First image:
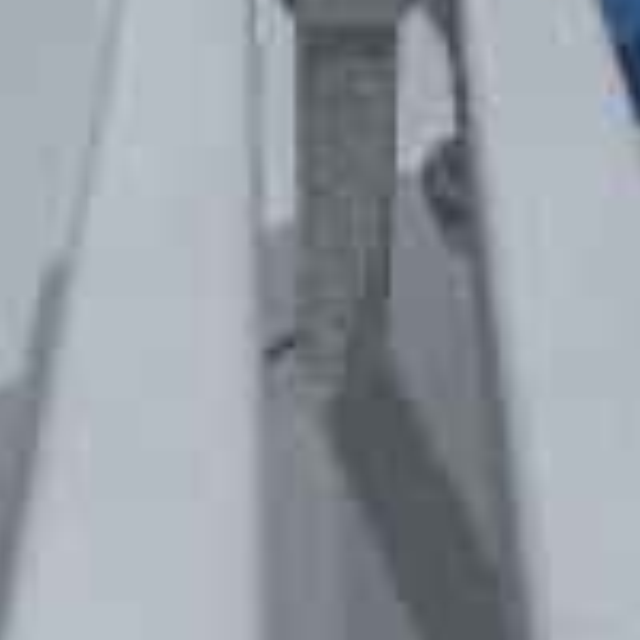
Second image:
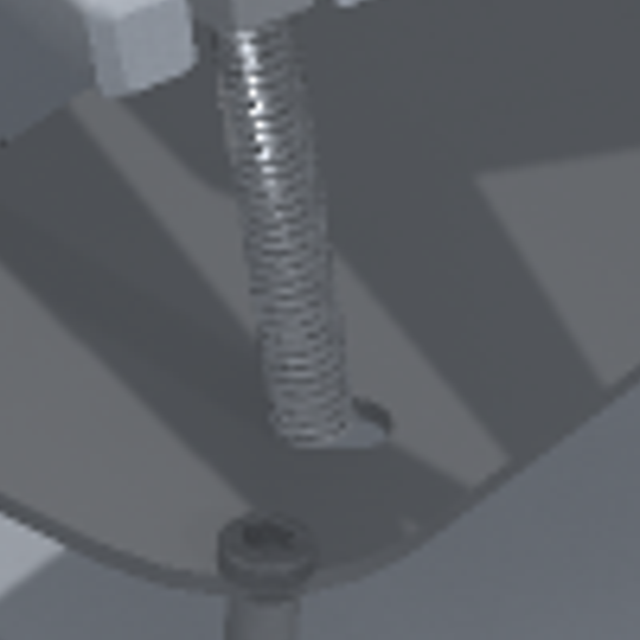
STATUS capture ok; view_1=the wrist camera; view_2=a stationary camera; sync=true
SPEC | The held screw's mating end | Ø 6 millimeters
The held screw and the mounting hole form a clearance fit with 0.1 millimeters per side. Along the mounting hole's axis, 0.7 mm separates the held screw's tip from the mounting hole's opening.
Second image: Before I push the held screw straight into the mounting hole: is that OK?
Not yet. Swing the held screw's back end 10° to the right and 6° further from the camera, pivoting on its lower end. Move the held screw 2.3 mm to the right and 1.2 mm further from the camera. Then slide it straight in.
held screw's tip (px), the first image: [342, 358]
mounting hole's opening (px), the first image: [304, 369]
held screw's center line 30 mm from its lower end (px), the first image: [347, 54]
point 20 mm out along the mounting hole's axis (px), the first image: [237, 186]
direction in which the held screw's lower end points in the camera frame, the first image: [0.00, 0.73, 0.68]
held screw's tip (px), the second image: [314, 423]
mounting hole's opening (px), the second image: [348, 423]
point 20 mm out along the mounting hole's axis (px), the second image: [367, 179]
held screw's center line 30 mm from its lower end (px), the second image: [262, 78]
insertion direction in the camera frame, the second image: [0.01, 0.74, 0.67]
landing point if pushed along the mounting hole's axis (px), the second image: [313, 431]
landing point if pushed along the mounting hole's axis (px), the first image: [344, 364]
